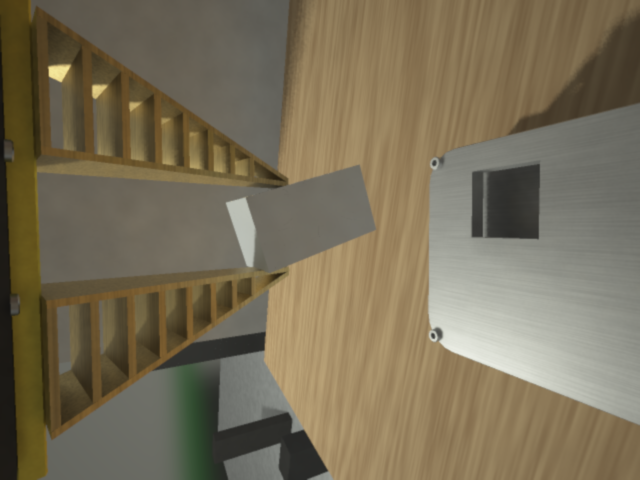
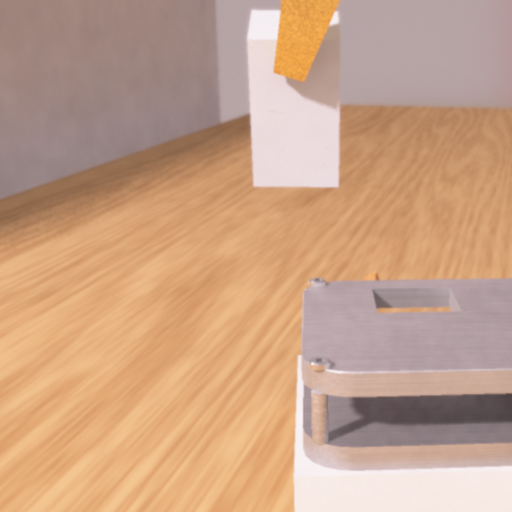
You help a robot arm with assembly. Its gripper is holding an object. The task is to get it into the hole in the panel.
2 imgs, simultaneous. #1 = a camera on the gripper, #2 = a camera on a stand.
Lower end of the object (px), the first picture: (349, 200)
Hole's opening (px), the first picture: (502, 202)
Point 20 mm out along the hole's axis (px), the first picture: (470, 200)
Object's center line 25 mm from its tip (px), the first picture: (302, 216)
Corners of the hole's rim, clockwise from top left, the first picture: (472, 171), (540, 160), (538, 239), (471, 237)
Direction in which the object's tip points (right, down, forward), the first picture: [0.84, -0.32, 0.44]
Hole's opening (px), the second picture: (415, 299)
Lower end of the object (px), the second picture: (296, 167)
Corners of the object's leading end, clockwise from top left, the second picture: (257, 149), (336, 150), (338, 186), (253, 186)
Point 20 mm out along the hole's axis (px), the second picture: (416, 246)
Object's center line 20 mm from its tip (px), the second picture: (295, 114)
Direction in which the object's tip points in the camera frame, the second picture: [-0.04, 0.83, 0.55]
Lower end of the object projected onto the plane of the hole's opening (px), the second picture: (299, 299)
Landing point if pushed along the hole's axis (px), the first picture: (427, 203)

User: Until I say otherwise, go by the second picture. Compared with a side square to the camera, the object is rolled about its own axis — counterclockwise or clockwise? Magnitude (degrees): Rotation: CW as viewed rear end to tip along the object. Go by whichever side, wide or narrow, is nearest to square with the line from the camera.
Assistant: 1° clockwise

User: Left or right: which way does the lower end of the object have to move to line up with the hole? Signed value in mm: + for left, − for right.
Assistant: -42.5

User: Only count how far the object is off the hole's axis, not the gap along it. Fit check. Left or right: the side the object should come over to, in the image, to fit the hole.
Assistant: Right

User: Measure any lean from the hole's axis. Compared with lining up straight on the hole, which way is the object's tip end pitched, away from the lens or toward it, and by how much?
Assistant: Away from the lens, 18°

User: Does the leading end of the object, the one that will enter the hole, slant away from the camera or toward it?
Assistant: away

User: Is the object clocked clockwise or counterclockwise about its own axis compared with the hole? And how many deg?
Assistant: 0°

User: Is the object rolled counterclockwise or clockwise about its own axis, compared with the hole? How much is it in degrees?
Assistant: 0°

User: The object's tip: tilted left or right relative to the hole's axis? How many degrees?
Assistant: 1° left

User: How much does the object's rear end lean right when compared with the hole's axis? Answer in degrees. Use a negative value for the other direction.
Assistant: 1

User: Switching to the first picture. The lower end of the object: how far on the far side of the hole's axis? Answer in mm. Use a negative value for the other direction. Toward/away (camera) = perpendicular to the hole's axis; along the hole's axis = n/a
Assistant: 42.5
